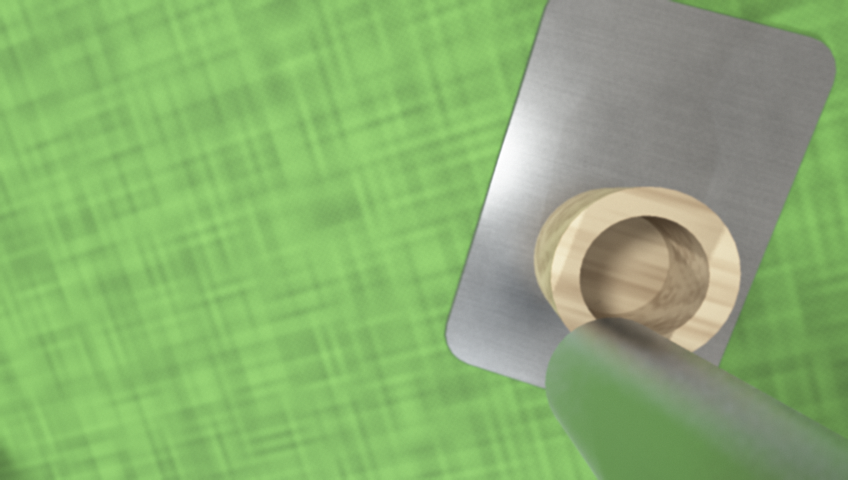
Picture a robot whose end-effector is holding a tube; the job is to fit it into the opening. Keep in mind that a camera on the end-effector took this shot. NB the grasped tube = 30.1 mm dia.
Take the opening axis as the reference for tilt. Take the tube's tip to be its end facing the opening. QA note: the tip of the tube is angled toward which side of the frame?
Left

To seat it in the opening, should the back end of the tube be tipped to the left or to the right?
left

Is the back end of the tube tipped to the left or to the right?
right

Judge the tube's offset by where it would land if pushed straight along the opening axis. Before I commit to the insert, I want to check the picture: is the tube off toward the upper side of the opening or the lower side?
It's off toward the lower side in the picture.

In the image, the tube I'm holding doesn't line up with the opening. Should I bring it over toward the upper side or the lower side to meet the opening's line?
upper

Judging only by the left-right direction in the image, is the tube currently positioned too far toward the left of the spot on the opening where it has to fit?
Yes

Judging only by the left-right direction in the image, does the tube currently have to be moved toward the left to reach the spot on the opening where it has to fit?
No
